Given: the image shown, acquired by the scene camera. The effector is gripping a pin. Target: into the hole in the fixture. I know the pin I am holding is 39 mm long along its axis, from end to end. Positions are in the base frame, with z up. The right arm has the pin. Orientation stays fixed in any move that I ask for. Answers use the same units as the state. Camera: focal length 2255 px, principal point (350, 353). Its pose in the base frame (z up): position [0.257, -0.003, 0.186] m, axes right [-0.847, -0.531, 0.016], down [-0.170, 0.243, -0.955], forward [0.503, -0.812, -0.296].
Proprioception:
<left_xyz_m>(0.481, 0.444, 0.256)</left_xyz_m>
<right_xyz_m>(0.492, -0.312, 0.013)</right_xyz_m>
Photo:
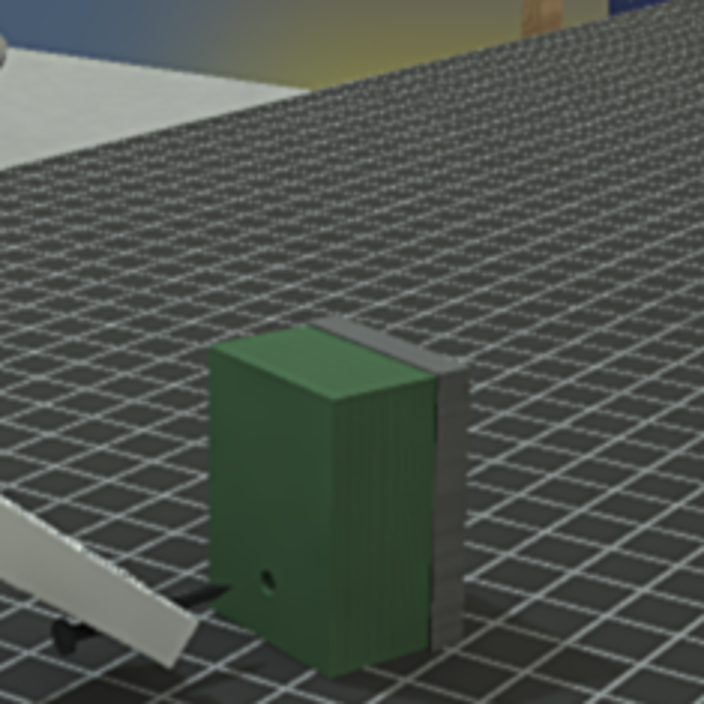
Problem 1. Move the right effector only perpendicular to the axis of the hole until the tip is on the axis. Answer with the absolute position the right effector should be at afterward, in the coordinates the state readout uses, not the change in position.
(0.492, -0.312, 0.012)
